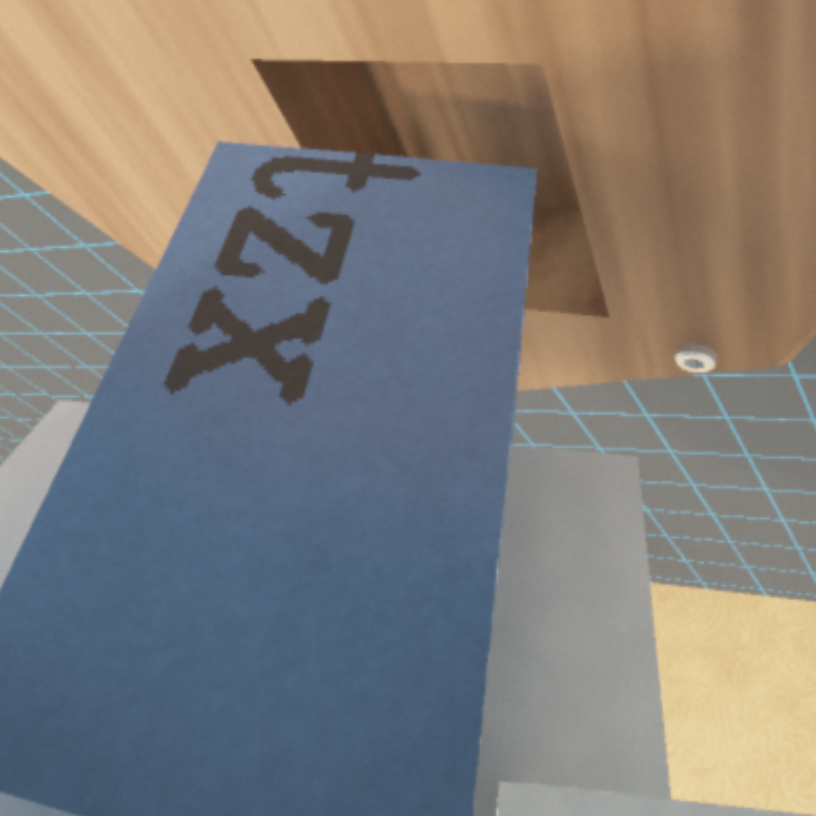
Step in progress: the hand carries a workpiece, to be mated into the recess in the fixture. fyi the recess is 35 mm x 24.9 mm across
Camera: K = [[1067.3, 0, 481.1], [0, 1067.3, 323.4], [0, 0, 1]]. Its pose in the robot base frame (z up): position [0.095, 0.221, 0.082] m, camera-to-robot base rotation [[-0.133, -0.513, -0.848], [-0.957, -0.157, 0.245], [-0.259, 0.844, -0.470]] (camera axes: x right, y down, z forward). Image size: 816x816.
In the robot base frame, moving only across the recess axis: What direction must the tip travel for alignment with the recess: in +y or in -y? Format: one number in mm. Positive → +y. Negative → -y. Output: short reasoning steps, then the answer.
Move right ≈ 2.0 mm, along [-0.36, -0.93, 0.00]
Move away from the camera ≈ -1.4 mm, along [-0.93, 0.36, 0.00]
y: 2.0 × -0.93 + -1.4 × 0.36 = -2.4 mm
So: -2.4
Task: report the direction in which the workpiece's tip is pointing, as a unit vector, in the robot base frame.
[-0.27, 0.19, -0.94]
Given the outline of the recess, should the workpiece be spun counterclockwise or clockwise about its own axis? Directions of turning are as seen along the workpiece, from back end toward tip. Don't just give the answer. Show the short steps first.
Across its tip, its midline runs from (245, 304) to (522, 330)
Matched to the recess, that would run from (252, 328) to (521, 306)
So it's rolled about 13° clockwise
So: Counterclockwise
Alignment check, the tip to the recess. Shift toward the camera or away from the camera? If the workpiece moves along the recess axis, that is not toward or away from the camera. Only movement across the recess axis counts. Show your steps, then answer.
Tip at (383, 317), recess at (448, 201)
Gap along the axis ≈ 12.6 mm
Pushed straight in, it lands at (424, 202)
Its miss has a component of 8.6 px away from the camera
Scale that way ≈ 6.06 px/mm
Offset = 8.6 / 6.06 = 1.4 mm
So: Toward
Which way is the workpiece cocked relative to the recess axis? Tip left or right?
Left
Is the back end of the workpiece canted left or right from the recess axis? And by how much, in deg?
Right, 5°
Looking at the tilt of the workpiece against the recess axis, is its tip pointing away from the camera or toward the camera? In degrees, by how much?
Away, 19°
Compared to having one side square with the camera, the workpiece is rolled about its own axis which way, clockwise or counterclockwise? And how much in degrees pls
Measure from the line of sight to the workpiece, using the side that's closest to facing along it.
Counterclockwise, 11°
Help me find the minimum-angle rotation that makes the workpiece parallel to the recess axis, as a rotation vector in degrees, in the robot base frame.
[-11, -16, 0]
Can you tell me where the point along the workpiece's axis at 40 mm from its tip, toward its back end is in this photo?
(274, 777)
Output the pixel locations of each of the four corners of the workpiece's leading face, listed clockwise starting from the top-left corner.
(219, 138), (537, 165), (511, 457), (266, 433)
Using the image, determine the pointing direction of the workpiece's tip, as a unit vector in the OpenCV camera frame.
[0.10, -0.69, 0.72]
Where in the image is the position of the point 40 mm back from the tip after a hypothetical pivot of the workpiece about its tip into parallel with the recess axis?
(207, 807)
